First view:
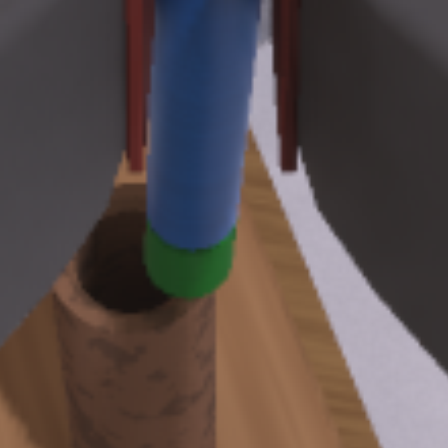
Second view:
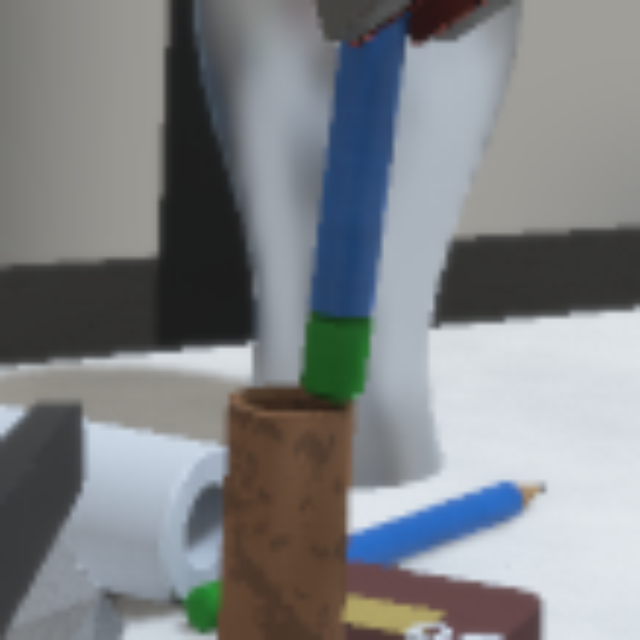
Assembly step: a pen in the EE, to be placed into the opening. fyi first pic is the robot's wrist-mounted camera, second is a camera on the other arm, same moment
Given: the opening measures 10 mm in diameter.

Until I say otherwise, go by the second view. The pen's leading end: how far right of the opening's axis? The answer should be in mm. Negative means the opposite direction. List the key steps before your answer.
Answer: Leading end at [331, 394], opening at [291, 400]
Gap along the axis ≈ 0.3 mm
Pushed straight in, it lands at [331, 397]
Its miss has a component of 39.0 px right
Scale that way ≈ 8.74 px/mm
Offset = 39.0 / 8.74 = 4.5 mm
Answer: 4.5
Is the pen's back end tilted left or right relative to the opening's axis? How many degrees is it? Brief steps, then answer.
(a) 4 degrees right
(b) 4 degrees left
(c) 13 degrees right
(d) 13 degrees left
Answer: Leading end at [331, 394]
30 mm back along its center line: [361, 139]
If it were straight, that would be at [343, 137]
The difference has a component of 17.6 px right
At about 8.82 px/mm, that's 17.6 / 8.82 = 2.0 mm
Its back end leans asin(2.0 / 30) = 4° that way, so its leading end points left
Answer: a
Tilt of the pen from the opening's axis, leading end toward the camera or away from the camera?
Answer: Away
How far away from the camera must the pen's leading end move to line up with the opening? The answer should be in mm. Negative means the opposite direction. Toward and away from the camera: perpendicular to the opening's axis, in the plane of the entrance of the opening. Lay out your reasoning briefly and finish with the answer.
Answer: The second view: leading end at [331, 394], opening at [291, 400]
The first view: leading end at [188, 262], opening at [132, 255]
Let g be the gap along the axis, d the offset away from the second view's camera, and s the offset to the right in the second view
s ≈ 4.5 mm
In the second view it looks 0.8 mm out along the axis: 0.97 g + 0.24 d = 0.8
In the first view it looks 4.8 mm across the axis (right is positive): 0.65 d + 0.76 s = 4.8
Solving: g = 0.3 mm, d = 2.1 mm
Answer: -2.1
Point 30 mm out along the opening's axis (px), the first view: [119, 51]
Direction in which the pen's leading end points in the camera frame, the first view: [-0.06, 0.62, 0.79]
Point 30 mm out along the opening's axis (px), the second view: [304, 140]
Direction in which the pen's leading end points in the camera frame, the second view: [-0.13, 0.98, 0.15]
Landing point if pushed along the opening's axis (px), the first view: [188, 264]
